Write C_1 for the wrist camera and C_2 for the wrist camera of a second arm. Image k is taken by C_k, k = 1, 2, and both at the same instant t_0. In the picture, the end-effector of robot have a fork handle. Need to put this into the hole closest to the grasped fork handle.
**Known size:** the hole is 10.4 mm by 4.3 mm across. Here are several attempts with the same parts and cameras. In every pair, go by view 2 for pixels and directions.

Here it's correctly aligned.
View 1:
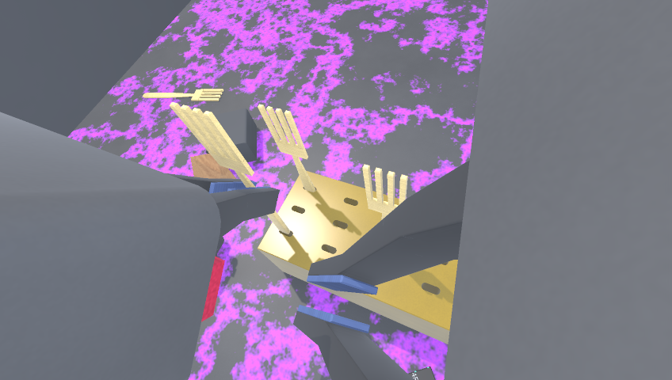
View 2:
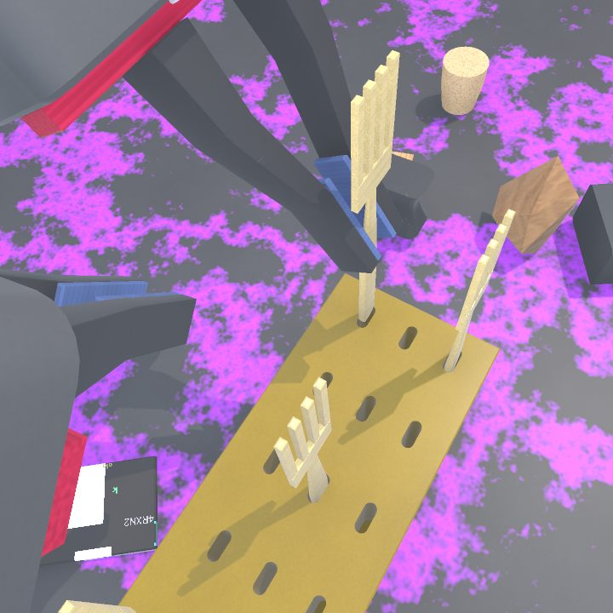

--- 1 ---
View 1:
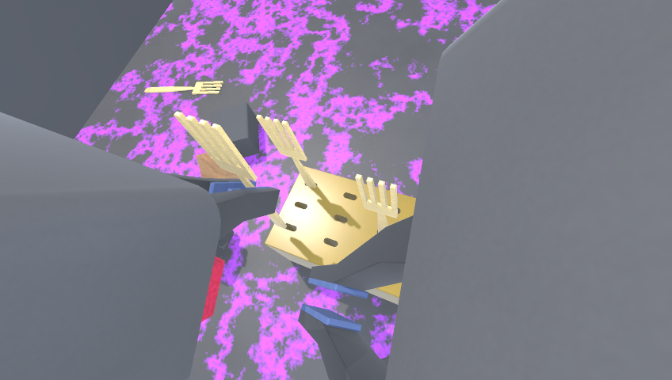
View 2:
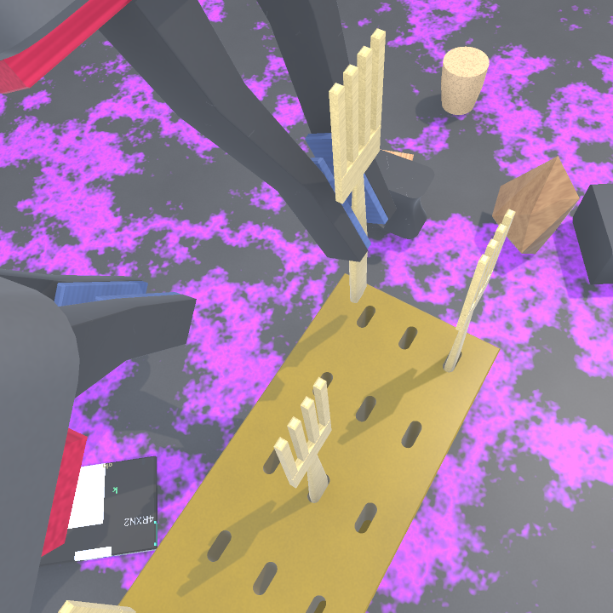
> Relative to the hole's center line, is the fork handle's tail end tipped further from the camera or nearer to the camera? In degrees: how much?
nearer, 5°
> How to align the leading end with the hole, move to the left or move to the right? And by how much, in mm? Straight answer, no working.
right, 3 mm
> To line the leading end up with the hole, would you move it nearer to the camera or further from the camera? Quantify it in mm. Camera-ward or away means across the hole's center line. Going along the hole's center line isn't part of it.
nearer, 2 mm
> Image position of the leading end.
[358, 297]
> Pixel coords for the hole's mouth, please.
[366, 316]
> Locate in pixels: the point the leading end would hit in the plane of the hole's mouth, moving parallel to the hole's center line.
[358, 312]
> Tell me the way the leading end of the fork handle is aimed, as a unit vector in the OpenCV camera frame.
[0.08, 0.41, 0.91]
